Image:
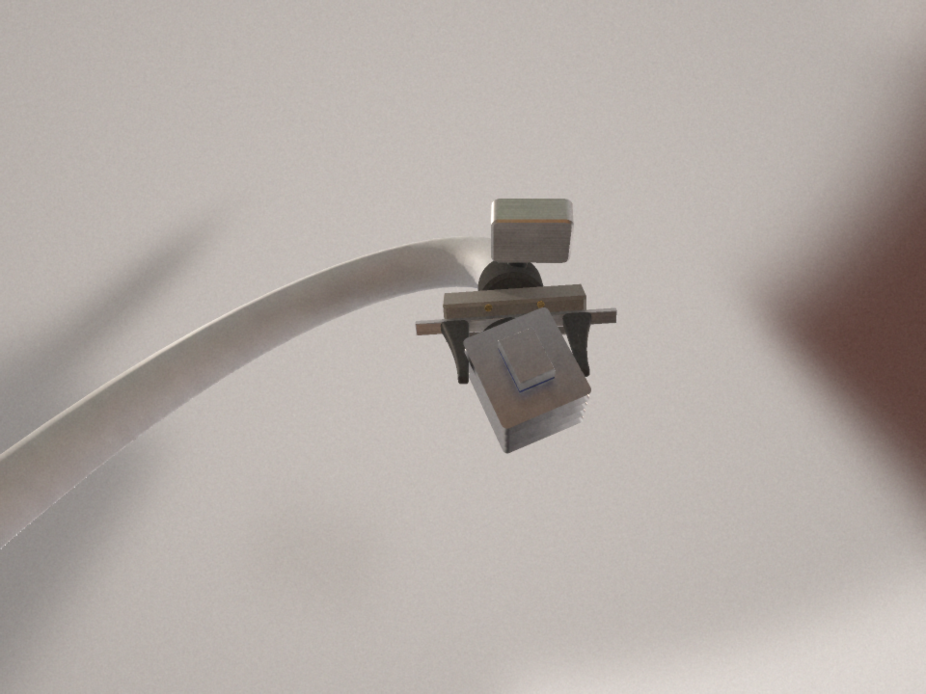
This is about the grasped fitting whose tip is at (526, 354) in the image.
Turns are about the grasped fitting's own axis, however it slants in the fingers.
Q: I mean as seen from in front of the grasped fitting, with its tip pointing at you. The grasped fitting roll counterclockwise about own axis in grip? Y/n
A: yes
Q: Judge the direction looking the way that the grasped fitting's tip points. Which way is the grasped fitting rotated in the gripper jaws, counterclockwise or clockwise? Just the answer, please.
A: clockwise
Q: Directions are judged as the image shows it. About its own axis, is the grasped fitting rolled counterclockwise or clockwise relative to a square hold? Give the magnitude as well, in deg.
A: counterclockwise, 20 degrees
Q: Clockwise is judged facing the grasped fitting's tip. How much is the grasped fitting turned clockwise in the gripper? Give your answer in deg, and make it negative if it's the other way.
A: -20
